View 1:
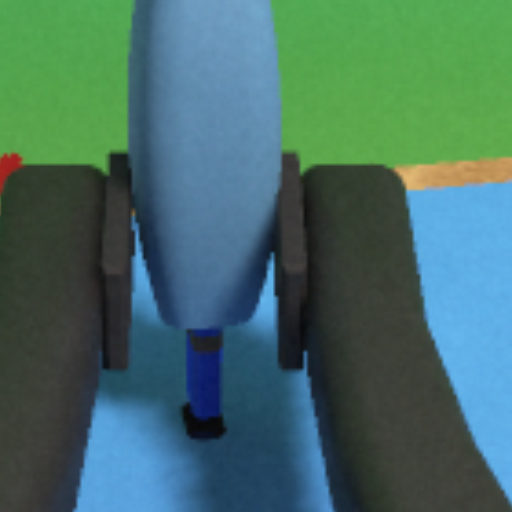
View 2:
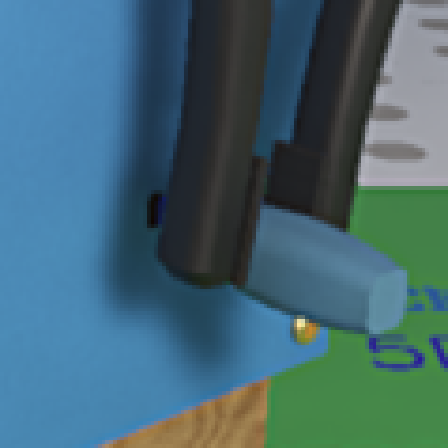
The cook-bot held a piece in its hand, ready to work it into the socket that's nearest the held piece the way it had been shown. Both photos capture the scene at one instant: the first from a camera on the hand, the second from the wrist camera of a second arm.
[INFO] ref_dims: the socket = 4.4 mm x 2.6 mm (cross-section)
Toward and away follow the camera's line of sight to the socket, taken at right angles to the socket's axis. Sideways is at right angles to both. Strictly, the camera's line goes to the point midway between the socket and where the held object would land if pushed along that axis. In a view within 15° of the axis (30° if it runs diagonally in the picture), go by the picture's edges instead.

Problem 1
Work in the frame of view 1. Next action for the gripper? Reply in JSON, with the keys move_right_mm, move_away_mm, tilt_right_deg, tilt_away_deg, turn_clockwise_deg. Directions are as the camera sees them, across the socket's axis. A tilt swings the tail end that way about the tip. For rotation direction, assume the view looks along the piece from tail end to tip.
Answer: {"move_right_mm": -0.1, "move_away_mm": 0.2, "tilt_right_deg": 0, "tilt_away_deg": 0, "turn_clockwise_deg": 0}
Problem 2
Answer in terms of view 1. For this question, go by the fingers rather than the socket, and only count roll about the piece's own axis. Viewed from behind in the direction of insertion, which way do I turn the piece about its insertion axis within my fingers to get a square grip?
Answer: Clockwise
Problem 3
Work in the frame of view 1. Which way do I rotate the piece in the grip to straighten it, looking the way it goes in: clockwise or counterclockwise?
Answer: clockwise
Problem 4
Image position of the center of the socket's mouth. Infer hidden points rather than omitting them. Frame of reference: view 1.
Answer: (203, 420)
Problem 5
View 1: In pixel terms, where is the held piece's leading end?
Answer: (204, 402)
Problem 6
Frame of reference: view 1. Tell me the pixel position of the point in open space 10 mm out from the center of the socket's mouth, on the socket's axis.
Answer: (202, 299)
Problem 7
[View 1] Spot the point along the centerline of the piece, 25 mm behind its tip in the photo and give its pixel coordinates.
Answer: (203, 78)
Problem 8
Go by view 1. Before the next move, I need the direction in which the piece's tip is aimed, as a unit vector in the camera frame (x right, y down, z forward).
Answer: [0.00, 0.86, 0.51]
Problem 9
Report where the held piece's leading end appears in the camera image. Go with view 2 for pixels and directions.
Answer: (165, 212)
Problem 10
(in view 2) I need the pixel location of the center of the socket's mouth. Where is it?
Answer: (155, 209)
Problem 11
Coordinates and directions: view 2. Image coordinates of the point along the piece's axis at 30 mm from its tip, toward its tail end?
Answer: (360, 290)
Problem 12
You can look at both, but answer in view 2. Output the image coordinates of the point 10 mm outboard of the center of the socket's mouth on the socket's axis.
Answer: (215, 234)
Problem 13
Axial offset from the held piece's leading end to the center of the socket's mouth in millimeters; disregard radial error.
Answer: 1.7 mm
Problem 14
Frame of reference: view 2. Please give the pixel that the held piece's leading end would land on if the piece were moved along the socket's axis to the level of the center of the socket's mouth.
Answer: (155, 208)
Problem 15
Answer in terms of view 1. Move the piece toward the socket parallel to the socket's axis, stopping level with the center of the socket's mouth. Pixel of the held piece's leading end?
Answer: (204, 421)
